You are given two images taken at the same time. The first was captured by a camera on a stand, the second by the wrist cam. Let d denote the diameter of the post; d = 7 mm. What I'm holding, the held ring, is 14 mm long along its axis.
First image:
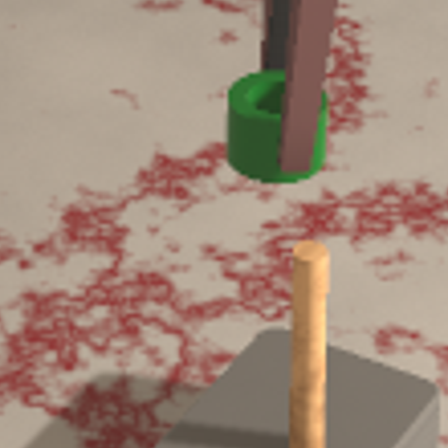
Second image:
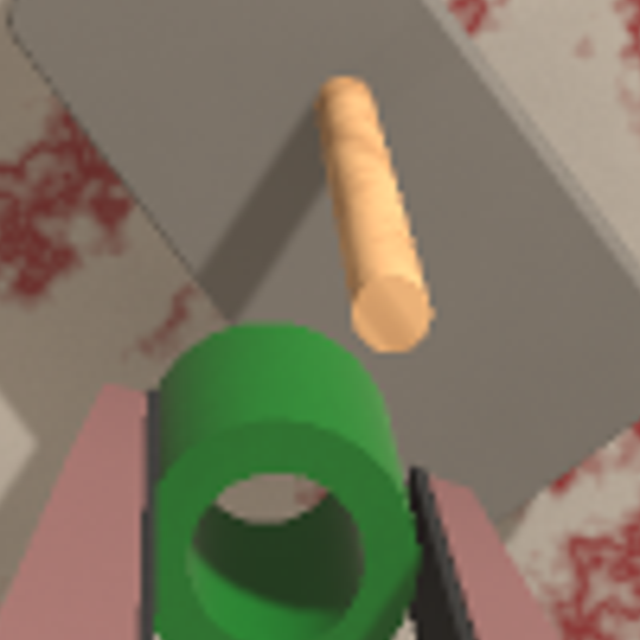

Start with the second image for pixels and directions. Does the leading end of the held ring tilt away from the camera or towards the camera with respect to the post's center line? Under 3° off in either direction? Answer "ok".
ok
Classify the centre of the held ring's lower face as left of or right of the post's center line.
left
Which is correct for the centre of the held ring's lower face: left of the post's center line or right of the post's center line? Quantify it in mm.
12.1 mm left
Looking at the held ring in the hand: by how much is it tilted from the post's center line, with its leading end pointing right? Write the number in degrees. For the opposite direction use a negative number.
-1.0
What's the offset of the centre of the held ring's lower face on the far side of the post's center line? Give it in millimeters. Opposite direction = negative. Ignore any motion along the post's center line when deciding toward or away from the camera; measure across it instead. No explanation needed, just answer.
0.7
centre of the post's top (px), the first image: (310, 251)
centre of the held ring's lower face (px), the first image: (275, 157)
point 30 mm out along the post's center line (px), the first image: (312, 122)
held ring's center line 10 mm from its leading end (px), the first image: (277, 114)
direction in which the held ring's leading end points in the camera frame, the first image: [-0.01, 0.92, 0.39]
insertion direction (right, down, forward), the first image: [0.02, 0.92, 0.38]
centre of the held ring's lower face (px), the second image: (266, 444)
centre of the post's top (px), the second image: (391, 314)
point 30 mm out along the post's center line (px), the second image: (442, 536)
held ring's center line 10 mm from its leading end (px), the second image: (273, 524)
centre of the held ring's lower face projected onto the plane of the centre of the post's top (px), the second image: (259, 339)
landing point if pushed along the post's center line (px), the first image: (274, 222)
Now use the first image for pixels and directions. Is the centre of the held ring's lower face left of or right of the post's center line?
left
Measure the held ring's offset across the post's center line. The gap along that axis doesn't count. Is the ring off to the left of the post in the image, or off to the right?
It's off to the left.
